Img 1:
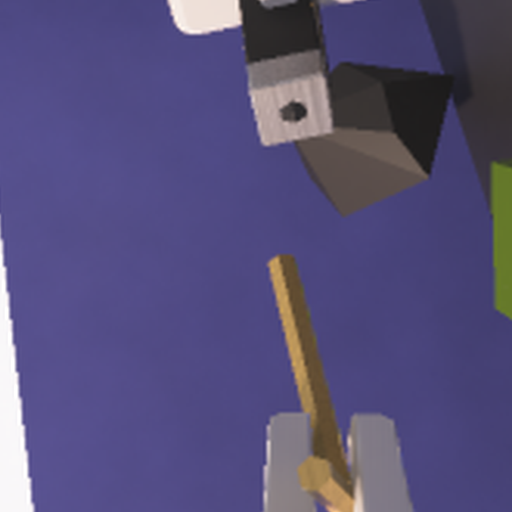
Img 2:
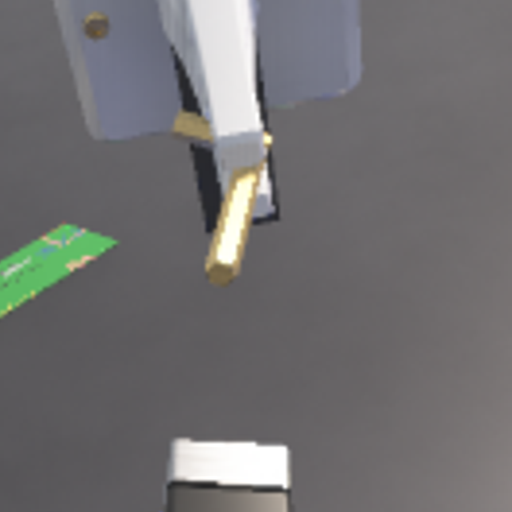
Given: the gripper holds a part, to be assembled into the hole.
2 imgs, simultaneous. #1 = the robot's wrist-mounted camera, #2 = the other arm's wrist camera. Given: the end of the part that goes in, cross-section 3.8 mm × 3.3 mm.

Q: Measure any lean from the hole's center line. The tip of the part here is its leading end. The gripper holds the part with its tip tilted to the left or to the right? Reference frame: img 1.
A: The tip is tilted to the left.
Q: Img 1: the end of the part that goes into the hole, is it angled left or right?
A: left
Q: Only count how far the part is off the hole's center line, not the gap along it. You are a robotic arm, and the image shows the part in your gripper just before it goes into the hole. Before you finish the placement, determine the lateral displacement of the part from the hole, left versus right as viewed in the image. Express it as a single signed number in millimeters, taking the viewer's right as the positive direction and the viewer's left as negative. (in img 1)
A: -4.6 mm
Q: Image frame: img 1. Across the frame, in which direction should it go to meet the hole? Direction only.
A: right
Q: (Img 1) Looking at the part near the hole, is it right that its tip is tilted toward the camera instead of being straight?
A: Yes
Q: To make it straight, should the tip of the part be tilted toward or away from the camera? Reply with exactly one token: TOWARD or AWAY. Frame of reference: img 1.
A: AWAY
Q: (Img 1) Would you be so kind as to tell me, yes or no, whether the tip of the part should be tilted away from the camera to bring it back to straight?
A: Yes
